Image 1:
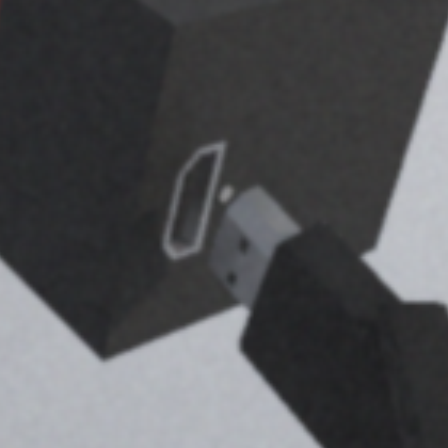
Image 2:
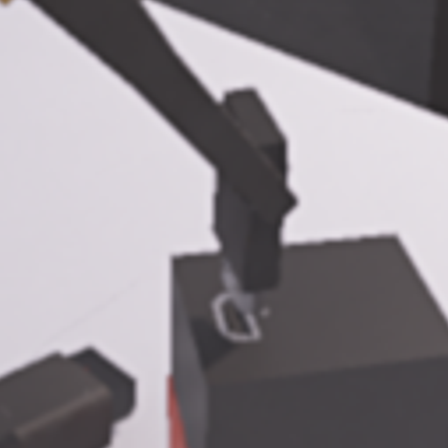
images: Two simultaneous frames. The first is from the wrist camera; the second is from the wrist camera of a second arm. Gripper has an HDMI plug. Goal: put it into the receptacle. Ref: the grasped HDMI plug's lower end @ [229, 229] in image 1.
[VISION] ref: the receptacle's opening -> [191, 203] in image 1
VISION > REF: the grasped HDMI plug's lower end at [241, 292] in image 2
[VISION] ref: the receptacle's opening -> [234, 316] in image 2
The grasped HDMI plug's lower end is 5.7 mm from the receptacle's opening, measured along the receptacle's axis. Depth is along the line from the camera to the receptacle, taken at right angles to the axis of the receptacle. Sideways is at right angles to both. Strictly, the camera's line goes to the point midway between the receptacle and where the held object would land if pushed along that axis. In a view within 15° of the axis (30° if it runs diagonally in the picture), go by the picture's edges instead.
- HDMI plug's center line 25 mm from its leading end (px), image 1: [373, 390]
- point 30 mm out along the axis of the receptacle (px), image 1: [377, 355]
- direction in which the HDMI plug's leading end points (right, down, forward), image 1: [-0.56, -0.62, 0.55]
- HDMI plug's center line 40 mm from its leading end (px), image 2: [253, 132]
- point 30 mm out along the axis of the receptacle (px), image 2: [237, 184]
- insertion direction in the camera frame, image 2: [-0.06, 0.93, 0.37]
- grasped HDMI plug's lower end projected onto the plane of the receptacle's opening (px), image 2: [240, 316]
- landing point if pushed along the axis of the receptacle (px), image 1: [197, 204]

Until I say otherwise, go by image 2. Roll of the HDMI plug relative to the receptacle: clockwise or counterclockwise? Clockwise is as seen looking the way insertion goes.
counterclockwise

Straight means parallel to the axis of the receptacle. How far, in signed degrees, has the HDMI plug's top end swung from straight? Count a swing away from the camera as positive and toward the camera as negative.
-10.9°

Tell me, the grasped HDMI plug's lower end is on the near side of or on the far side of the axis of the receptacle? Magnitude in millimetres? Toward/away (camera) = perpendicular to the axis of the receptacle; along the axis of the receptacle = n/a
0 mm
